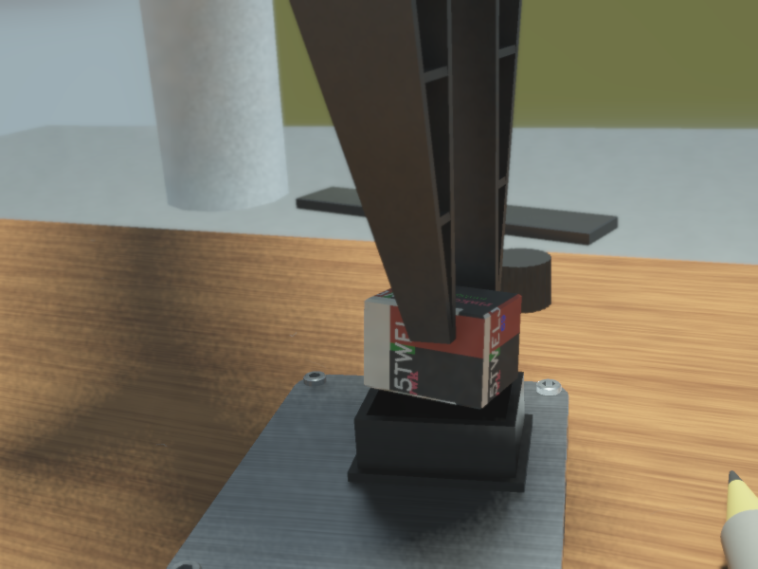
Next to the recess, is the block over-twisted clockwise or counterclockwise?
clockwise
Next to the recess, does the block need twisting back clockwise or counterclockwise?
counterclockwise
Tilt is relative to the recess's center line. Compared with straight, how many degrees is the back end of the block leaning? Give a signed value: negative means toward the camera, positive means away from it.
+4.8°
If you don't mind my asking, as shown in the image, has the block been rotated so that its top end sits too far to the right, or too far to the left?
Its top end sits 3.6° too far to the right.
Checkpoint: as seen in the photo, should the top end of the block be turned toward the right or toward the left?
left
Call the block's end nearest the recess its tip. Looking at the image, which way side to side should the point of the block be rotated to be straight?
Right
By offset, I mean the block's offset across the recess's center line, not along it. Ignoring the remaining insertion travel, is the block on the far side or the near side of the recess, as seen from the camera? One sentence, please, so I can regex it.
It is on the near side.
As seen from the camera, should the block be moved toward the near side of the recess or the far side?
far
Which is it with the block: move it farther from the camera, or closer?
Move it farther from the camera, 1.0 mm.
